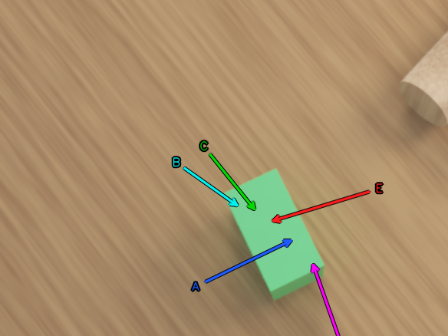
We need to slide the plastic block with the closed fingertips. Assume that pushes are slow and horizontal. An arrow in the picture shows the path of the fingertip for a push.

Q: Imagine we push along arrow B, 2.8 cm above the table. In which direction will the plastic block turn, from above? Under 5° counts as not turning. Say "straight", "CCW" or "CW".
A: straight

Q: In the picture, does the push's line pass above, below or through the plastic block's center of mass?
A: Through it

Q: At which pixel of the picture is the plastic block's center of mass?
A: (275, 236)

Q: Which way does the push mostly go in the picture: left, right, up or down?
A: right

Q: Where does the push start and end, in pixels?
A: From (184, 168) to (236, 205)
